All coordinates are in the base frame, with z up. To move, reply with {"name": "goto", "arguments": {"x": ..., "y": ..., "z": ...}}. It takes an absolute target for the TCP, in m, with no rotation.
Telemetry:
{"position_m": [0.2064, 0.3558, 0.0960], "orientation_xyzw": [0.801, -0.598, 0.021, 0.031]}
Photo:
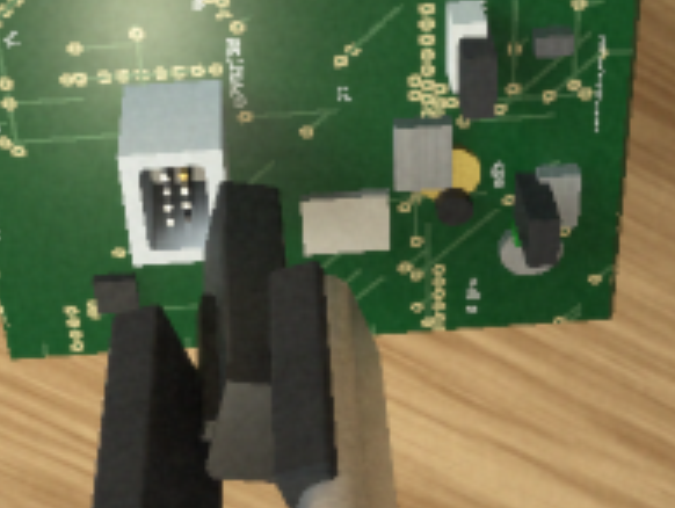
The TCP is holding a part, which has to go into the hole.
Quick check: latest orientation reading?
[0.801, -0.598, 0.021, 0.031]
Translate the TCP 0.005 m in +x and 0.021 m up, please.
{"name": "goto", "arguments": {"x": 0.2114, "y": 0.3558, "z": 0.1170}}
